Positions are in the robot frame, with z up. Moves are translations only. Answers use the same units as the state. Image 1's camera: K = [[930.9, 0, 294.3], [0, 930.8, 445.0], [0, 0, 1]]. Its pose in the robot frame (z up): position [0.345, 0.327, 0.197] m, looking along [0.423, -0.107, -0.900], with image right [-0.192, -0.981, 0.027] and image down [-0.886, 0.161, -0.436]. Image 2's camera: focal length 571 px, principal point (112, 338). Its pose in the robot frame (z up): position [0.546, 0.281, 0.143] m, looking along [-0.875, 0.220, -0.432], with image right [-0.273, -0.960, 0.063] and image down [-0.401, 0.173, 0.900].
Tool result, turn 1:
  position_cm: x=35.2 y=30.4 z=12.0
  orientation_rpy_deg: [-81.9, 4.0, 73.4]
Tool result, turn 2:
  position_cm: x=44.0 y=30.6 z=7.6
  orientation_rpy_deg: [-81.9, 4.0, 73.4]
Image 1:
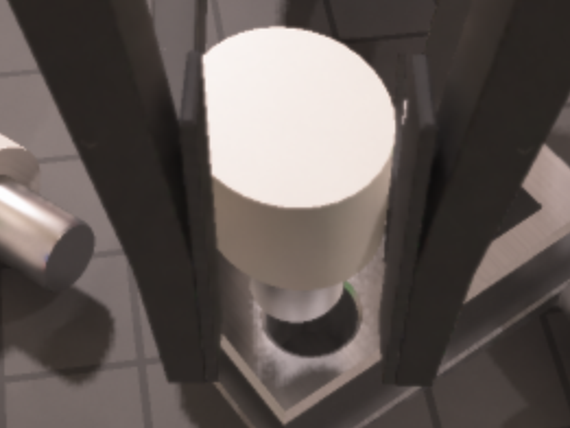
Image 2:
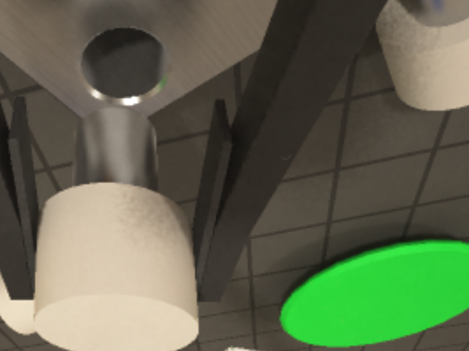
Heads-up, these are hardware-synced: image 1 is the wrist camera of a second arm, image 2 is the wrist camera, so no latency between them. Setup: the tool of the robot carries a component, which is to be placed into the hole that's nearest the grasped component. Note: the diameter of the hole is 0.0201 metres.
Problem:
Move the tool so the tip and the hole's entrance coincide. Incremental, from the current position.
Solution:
x=0.3 y=-0.4 z=-1.6
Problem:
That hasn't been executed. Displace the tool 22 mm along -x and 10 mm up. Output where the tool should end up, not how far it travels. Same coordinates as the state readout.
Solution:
x=41.8 y=30.6 z=8.6
